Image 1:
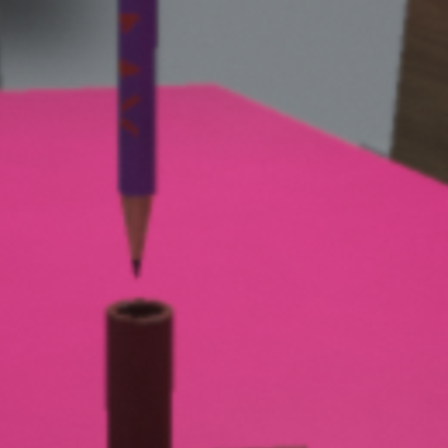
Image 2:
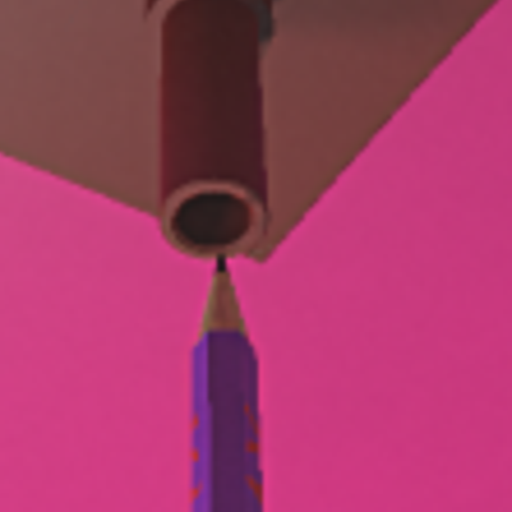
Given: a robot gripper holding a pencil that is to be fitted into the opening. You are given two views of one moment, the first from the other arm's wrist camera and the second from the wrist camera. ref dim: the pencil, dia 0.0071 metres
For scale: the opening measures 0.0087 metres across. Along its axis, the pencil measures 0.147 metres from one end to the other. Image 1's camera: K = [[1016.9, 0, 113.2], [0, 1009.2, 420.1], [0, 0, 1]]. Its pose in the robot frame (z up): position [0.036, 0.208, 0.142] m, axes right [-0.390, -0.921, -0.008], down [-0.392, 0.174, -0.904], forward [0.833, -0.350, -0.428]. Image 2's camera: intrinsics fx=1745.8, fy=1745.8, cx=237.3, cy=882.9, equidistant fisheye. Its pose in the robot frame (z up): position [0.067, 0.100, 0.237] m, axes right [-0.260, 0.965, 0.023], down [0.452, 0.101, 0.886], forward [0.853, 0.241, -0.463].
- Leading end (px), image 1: [136, 278]
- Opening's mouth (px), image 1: [139, 308]
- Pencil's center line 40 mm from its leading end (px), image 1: [137, 41]
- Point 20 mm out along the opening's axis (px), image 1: [140, 199]
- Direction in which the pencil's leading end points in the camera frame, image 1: [0.01, 0.90, 0.43]
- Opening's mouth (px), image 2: [213, 222]
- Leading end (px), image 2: [221, 255]
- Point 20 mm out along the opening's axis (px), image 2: [216, 342]
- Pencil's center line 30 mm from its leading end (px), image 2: [226, 451]
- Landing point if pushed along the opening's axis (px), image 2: [220, 222]
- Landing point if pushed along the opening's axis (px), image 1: [136, 309]

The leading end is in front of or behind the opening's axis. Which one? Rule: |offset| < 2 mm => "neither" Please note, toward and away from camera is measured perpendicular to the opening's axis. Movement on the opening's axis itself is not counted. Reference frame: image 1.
neither
